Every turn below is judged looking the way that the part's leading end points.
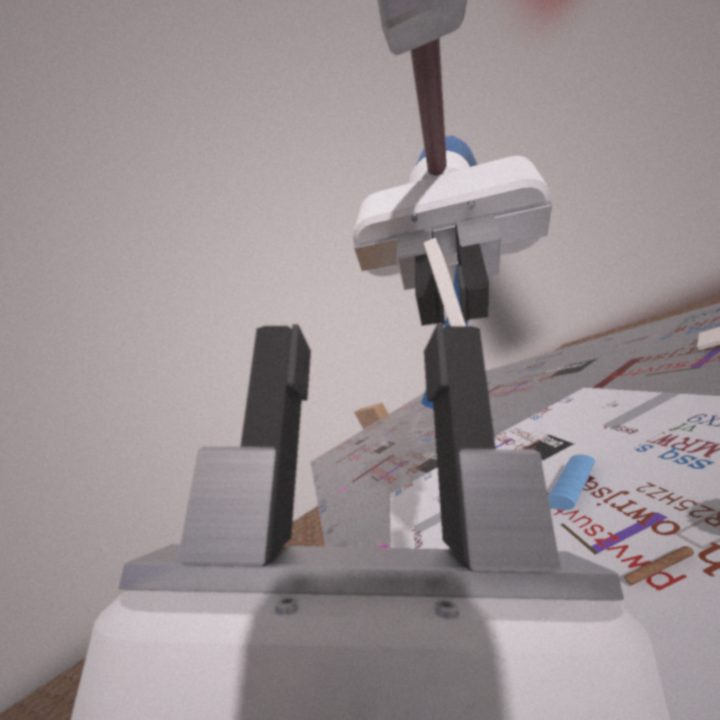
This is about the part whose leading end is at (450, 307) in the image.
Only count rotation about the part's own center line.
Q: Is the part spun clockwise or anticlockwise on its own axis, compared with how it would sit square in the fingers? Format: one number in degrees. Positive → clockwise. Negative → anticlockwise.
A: 12
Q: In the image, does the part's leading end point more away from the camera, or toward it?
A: toward
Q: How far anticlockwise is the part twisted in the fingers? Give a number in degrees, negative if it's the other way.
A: -12
